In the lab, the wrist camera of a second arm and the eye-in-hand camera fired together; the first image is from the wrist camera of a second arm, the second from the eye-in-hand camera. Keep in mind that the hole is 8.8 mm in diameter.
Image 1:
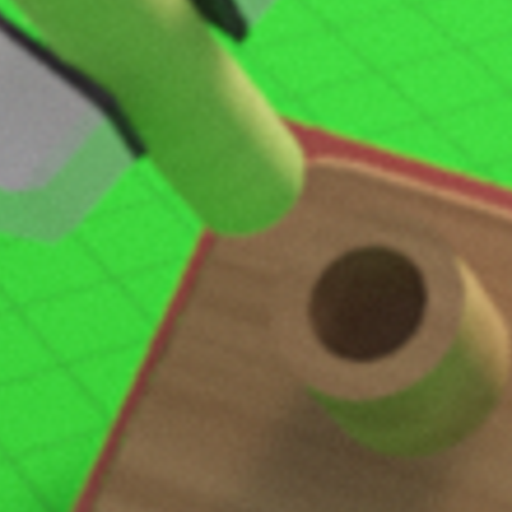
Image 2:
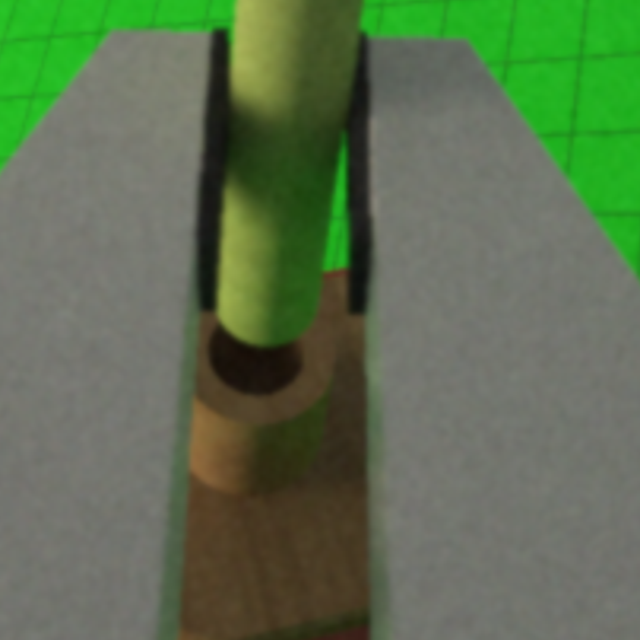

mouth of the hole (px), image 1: (367, 303)
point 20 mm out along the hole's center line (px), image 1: (282, 195)
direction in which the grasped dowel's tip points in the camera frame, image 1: [0.26, 0.44, 0.86]
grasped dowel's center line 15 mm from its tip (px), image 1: (171, 87)
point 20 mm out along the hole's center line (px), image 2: (271, 215)
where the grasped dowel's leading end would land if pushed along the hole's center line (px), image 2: (254, 404)
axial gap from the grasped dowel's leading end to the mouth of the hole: 16 mm
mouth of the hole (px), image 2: (256, 350)
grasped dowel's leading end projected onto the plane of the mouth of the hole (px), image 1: (314, 264)
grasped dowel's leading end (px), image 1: (244, 177)
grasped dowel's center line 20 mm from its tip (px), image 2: (284, 140)
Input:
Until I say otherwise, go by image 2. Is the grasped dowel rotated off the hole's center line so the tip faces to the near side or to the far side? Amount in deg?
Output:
0°
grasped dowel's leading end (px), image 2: (266, 299)
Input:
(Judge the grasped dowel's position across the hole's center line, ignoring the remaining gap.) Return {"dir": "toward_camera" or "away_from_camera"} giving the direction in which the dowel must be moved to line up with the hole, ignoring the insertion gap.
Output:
{"dir": "away_from_camera"}
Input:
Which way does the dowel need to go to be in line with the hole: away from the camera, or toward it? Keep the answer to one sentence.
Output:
It needs to go away from the camera.
